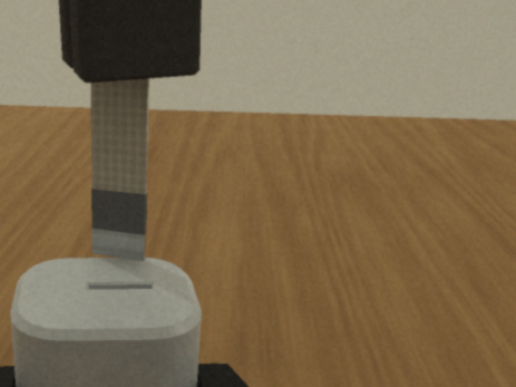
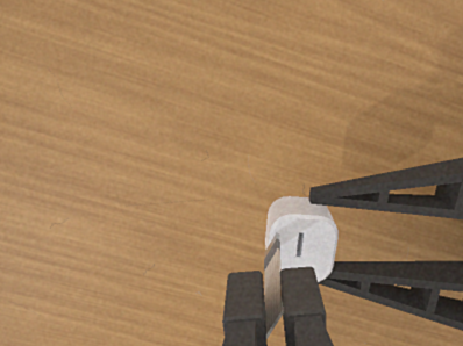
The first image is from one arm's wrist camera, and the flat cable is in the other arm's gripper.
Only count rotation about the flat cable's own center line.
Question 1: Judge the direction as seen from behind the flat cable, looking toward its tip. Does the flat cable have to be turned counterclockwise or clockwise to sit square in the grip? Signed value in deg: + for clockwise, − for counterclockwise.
-31.1
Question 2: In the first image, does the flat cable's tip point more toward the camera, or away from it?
away
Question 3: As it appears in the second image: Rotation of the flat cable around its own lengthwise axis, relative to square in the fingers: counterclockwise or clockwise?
clockwise
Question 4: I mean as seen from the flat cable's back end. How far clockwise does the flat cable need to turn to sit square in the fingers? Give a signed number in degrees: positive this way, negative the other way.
-31.1
